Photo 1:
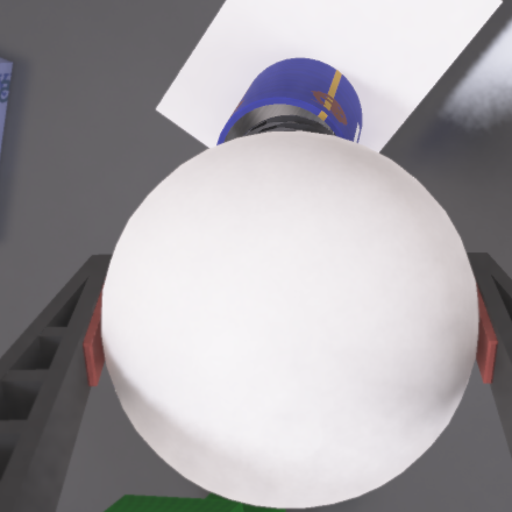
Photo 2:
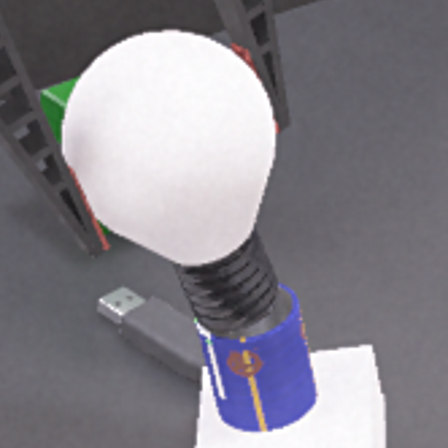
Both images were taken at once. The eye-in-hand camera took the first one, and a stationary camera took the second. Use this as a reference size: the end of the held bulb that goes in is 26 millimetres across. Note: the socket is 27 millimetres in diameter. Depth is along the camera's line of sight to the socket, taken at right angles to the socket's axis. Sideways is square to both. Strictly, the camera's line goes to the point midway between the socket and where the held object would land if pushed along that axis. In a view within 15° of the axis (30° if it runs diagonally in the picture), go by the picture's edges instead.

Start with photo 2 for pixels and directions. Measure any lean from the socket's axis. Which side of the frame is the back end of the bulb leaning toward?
Left
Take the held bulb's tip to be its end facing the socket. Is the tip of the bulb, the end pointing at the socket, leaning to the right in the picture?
Yes
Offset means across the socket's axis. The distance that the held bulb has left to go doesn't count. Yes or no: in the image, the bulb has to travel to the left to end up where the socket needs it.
No
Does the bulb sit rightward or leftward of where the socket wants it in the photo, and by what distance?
Leftward, 1.7 mm
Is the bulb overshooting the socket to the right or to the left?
left
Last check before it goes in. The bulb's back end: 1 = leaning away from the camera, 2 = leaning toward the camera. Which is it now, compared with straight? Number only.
2
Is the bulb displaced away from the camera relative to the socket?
No
